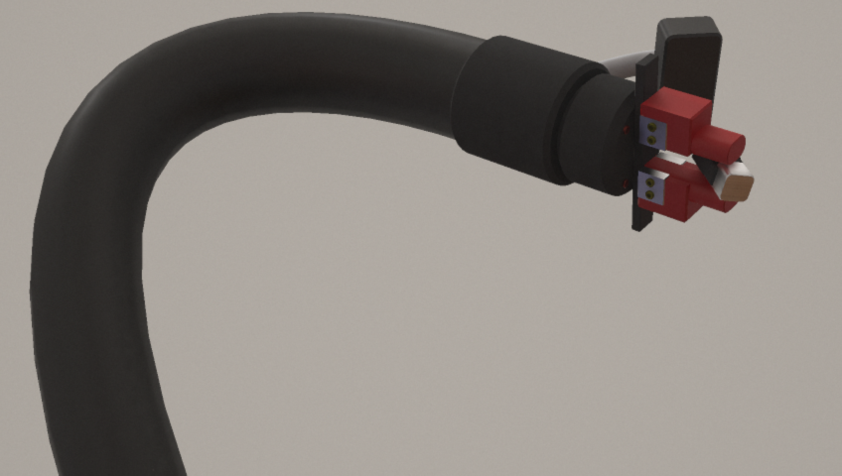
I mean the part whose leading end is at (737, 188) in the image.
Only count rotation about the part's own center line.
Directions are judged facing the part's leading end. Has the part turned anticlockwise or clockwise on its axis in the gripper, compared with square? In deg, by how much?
Clockwise, 15°

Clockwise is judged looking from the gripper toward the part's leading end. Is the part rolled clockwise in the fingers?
No

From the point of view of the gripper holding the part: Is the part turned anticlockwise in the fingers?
Yes

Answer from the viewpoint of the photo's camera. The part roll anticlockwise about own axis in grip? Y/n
No
